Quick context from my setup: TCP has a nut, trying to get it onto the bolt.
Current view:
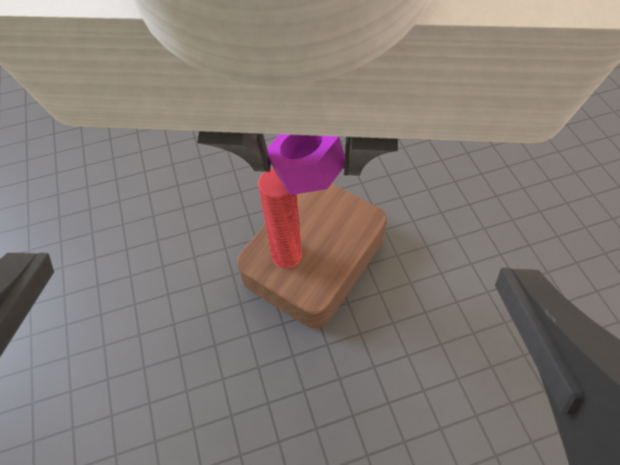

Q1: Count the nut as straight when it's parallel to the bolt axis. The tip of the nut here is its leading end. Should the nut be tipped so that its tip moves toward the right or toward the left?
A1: Its tip should move toward the left.
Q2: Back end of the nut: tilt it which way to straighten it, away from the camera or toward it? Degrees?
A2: Toward the camera, 10°
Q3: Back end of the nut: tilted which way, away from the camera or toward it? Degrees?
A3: Away from the camera, 10°
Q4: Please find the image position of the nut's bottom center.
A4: (311, 169)
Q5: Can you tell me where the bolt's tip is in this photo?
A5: (276, 181)
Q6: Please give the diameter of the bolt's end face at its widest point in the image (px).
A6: 35 px
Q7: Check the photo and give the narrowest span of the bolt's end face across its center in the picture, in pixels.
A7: 28 px
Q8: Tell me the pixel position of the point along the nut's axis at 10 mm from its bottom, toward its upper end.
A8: (303, 150)
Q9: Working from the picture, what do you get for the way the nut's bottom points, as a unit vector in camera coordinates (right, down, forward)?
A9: [0.31, 0.63, 0.71]
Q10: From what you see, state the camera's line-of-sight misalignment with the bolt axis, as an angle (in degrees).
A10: 38 degrees
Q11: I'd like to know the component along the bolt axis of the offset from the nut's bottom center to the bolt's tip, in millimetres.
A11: 6.8 mm
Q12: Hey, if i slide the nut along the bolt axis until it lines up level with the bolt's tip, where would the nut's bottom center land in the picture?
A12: (312, 180)
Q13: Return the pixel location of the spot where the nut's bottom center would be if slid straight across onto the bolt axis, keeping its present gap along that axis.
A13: (275, 170)
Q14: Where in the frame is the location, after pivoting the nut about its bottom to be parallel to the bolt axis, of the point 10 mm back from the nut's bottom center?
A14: (311, 152)
